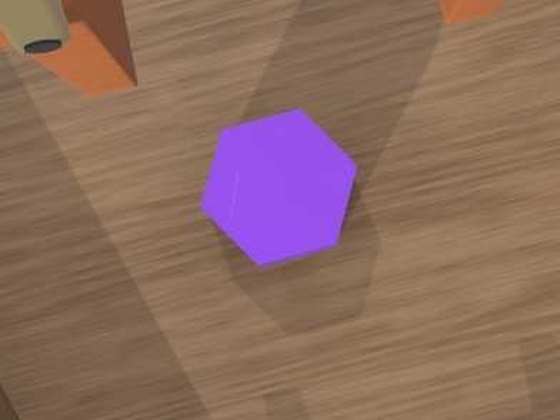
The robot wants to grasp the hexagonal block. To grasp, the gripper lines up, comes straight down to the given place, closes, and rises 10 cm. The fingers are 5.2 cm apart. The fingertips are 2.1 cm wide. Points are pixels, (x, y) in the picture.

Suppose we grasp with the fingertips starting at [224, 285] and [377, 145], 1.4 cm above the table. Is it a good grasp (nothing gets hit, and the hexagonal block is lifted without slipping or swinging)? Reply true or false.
true
